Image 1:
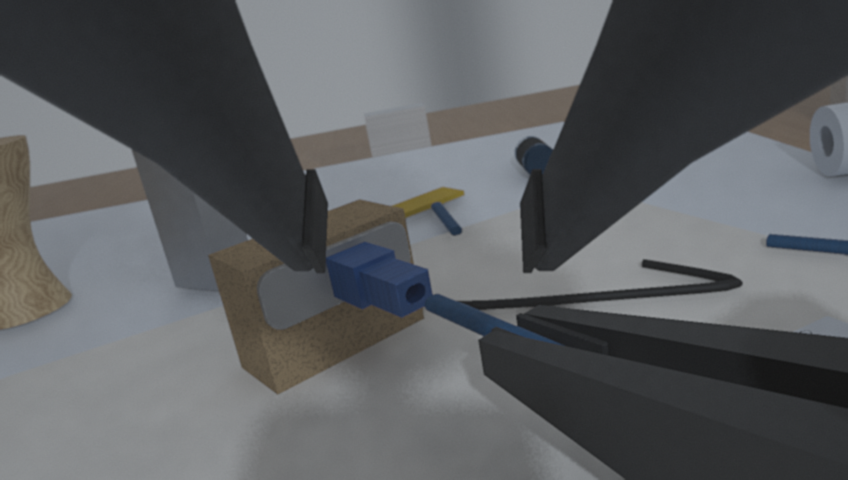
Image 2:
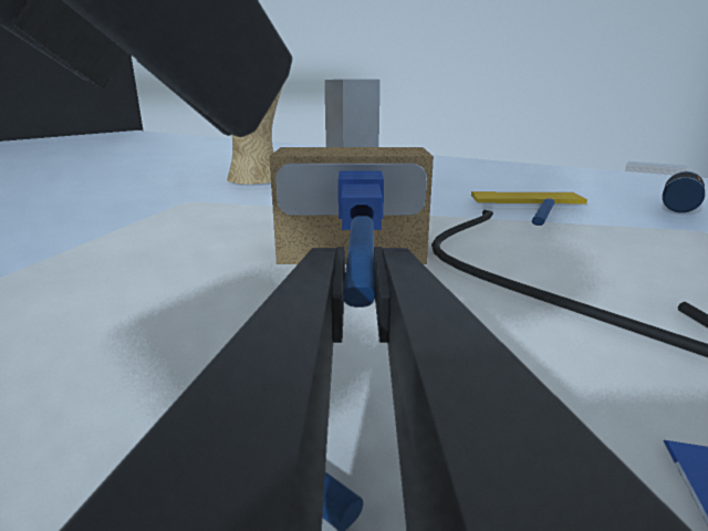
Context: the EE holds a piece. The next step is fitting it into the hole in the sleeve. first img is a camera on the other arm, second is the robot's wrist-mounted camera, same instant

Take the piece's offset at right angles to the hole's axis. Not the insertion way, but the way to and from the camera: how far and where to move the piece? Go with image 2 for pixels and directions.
1.1 mm closer to the camera
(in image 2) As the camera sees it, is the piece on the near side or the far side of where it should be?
the far side
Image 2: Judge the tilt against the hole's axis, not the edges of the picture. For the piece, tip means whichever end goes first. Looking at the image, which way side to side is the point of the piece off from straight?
Right
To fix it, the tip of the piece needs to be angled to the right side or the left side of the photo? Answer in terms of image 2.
It needs to be angled to the left side.
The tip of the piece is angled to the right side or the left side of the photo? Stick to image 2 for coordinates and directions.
It is angled to the right side.
